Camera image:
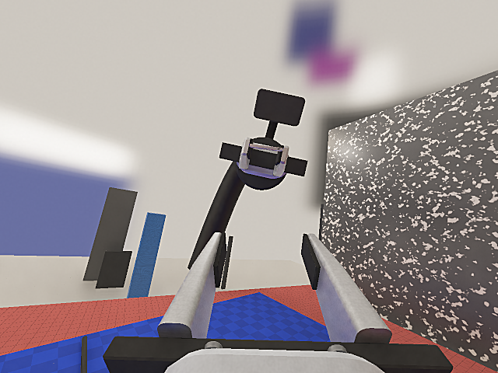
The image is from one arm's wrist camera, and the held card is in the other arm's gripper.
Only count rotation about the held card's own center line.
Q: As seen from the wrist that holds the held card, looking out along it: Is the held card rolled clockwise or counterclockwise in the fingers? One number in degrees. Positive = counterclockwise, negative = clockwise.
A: -5
